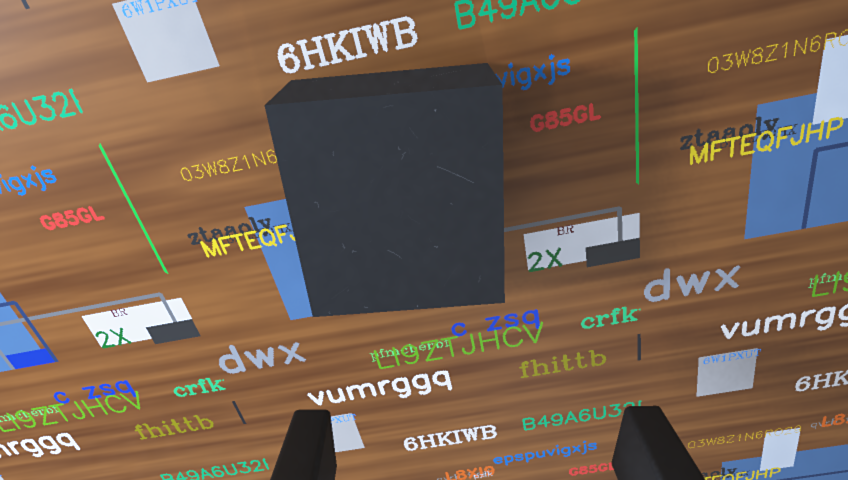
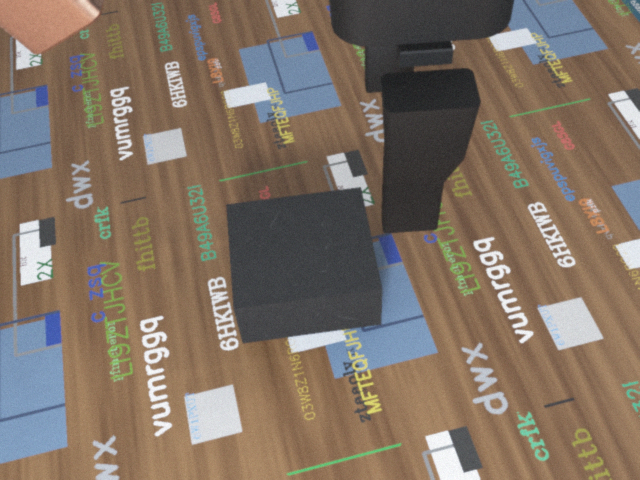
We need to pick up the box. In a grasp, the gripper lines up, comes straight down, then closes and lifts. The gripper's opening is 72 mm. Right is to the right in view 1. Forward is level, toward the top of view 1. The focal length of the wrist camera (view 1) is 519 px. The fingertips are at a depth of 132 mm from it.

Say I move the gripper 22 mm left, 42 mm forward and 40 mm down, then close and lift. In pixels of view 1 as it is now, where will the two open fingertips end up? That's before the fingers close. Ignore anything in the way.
[263, 222] and [517, 220]

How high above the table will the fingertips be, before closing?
28 mm

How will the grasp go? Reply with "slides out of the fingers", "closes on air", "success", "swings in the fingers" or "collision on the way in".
success
